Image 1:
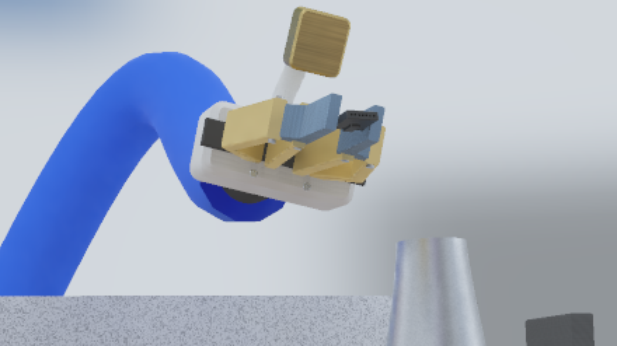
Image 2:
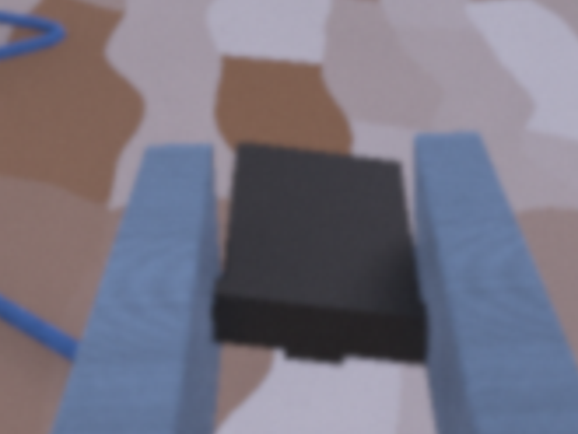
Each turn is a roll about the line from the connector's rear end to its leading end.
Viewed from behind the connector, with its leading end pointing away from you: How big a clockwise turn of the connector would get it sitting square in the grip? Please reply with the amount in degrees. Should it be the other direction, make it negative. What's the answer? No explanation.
-11
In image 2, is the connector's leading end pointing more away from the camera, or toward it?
Away
